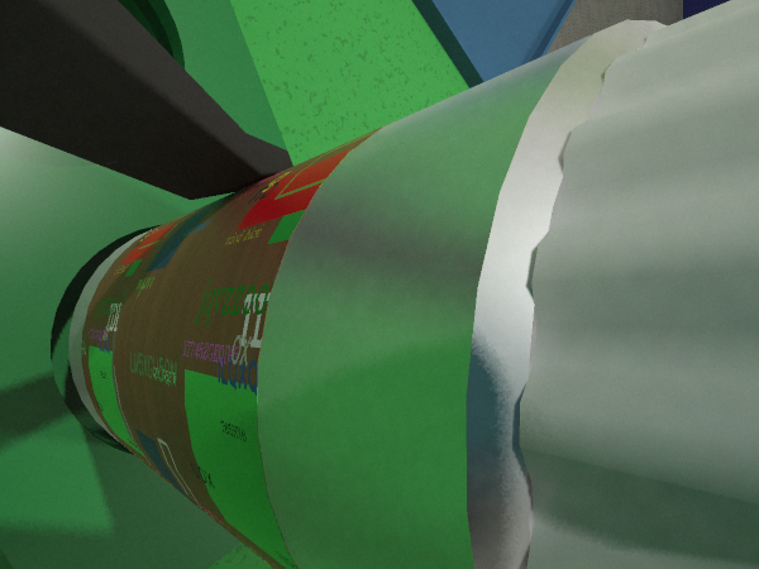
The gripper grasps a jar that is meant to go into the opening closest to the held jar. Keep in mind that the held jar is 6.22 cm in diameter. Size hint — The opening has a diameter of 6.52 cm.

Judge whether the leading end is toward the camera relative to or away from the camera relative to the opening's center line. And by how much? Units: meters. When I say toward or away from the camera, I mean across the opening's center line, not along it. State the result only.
0.0006 m away

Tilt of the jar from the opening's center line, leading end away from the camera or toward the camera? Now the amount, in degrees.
0°
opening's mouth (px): (190, 339)
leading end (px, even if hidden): (204, 338)
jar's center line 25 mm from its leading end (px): (243, 342)
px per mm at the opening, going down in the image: 3.6
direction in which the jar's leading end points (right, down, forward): [-0.65, 0.04, 0.75]
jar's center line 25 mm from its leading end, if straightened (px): (244, 342)
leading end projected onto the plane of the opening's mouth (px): (193, 337)
